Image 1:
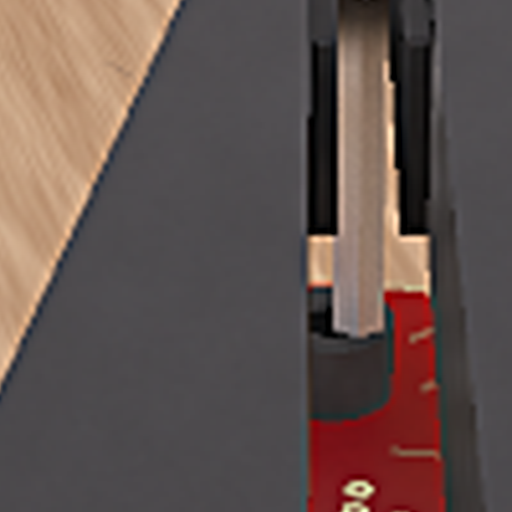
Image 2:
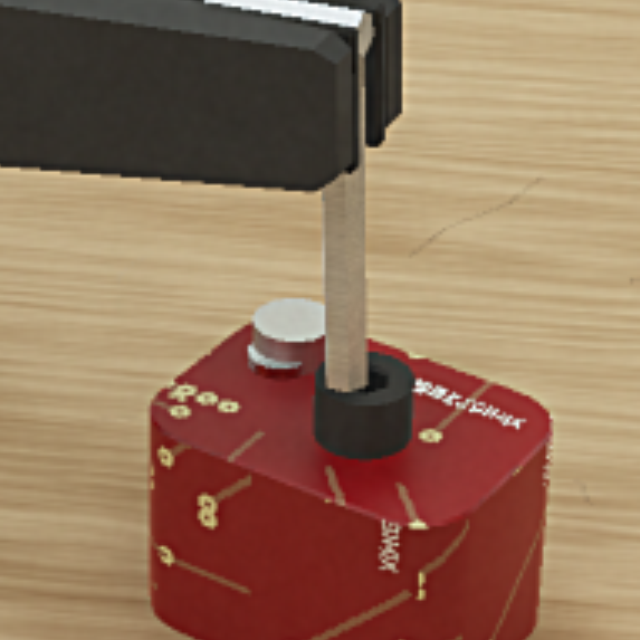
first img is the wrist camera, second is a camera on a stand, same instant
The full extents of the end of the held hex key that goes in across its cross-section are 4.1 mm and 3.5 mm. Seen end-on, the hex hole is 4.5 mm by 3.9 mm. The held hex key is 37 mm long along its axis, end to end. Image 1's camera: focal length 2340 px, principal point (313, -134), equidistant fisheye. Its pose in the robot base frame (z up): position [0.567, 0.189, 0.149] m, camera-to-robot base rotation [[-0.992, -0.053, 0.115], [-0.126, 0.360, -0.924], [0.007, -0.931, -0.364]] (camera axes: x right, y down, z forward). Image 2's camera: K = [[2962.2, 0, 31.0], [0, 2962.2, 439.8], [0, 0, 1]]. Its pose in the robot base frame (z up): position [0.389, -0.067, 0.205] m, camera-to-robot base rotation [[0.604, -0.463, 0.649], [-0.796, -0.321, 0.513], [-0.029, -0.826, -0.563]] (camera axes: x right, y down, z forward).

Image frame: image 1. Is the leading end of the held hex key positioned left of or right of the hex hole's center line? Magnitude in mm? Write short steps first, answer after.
Leading end at (357, 323), hex hole at (331, 318)
Gap along the axis ≈ 0.2 mm
Pushed straight in, it lands at (357, 326)
Its miss has a component of 26.0 px right
Scale that way ≈ 14.02 px/mm
Offset = 26.0 / 14.02 = 1.9 mm
So: 1.9 mm right
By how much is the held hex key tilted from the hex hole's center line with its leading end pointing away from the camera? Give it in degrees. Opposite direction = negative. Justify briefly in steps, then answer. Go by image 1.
Leading end at (357, 323)
20 mm back along its center line: (360, 79)
If it were straight, that would be at (362, 72)
The difference has a component of 6.5 px towards the camera
At about 6.64 px/mm, that's 6.5 / 6.64 = 1.0 mm
Its back end leans asin(1.0 / 20) = 3° that way, so its leading end points away from the camera
So: 3
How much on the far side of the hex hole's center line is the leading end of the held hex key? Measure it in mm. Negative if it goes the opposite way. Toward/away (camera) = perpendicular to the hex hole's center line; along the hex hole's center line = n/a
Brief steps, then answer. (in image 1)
Image 1: leading end at (357, 323), hex hole at (331, 318)
Image 2: leading end at (346, 382), hex hole at (364, 378)
Let g be the gap along the axis, d the offset away from image 1's camera, and s the offset to the right in image 1
s ≈ 1.9 mm
In image 1 it looks -0.3 mm out along the axis: 0.84 g + 0.54 d = -0.3
In image 2 it looks -1.6 mm across the axis (right is positive): 0.91 d - 0.42 s = -1.6
Solving: g = 0.2 mm, d = -0.9 mm
So: -0.9
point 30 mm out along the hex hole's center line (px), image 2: (376, 79)
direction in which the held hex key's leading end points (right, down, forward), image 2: [0.07, 0.84, 0.54]
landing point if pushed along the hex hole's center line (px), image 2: (346, 385)
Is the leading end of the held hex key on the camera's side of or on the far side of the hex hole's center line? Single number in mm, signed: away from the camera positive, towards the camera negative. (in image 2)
-1.3
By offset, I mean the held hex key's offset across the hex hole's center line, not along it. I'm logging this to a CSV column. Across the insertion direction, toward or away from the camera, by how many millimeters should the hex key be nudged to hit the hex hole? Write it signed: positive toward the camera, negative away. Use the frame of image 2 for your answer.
-1.3
